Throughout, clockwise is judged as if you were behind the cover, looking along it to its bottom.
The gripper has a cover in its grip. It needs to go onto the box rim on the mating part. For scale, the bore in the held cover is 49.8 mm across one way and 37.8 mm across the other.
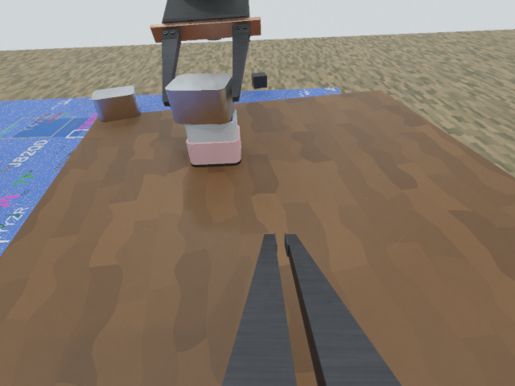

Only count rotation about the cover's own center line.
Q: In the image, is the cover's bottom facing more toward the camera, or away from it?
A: away

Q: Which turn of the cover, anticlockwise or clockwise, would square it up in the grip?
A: anticlockwise
